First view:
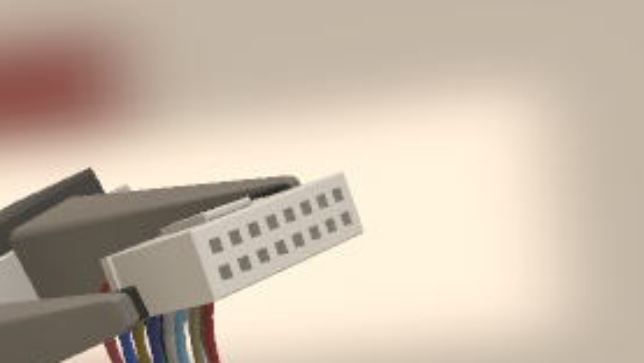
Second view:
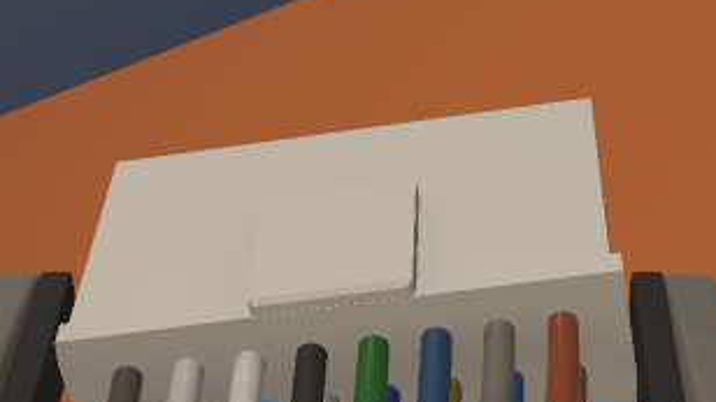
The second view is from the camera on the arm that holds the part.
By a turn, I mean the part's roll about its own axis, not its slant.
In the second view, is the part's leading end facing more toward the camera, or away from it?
away
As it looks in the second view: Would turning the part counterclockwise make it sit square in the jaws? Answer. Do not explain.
no
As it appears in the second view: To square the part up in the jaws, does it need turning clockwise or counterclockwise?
clockwise
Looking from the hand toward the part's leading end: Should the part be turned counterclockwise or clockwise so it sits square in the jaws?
clockwise
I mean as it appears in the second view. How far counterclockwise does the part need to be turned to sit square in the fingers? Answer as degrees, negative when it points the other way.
-9
